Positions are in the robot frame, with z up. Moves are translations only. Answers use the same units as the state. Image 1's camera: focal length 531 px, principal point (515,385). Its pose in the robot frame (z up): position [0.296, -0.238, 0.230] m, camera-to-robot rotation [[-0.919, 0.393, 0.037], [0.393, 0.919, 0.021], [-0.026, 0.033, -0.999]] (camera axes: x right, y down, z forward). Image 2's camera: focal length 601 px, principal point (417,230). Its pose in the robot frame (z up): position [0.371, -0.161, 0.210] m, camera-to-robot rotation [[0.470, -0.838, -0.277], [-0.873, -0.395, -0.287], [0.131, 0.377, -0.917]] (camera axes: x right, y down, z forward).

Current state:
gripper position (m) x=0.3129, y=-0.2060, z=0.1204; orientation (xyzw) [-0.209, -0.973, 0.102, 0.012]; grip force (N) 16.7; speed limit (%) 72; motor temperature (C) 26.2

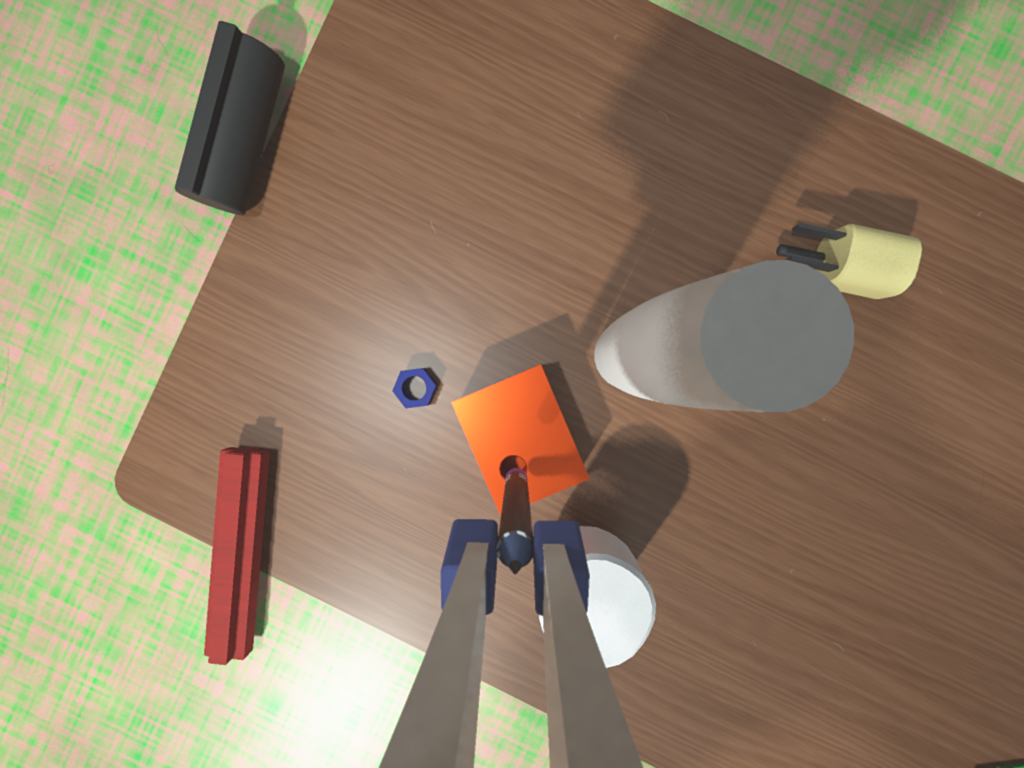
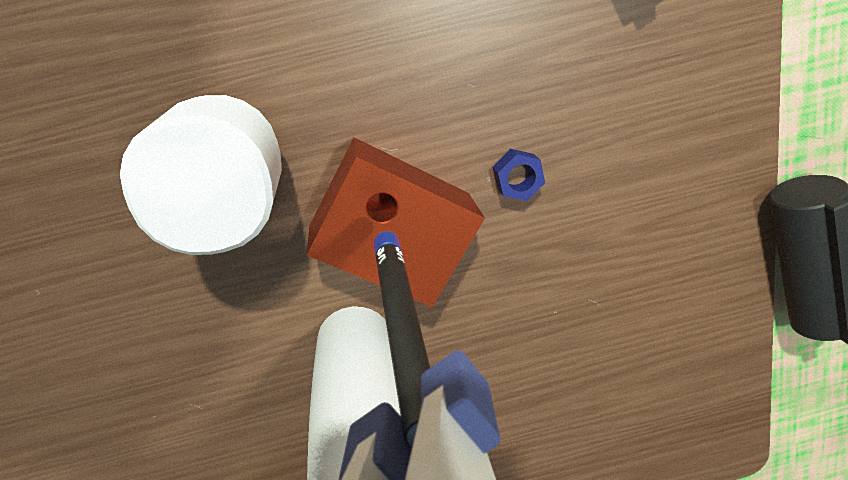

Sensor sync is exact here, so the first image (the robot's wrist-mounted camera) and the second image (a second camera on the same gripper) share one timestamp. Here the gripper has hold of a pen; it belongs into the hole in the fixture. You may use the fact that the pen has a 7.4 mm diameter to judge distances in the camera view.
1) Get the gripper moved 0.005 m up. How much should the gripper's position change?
x=0.0000, y=0.0000, z=0.0050
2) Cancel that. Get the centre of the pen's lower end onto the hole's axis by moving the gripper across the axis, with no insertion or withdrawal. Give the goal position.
x=0.3150, y=-0.2056, z=0.1204
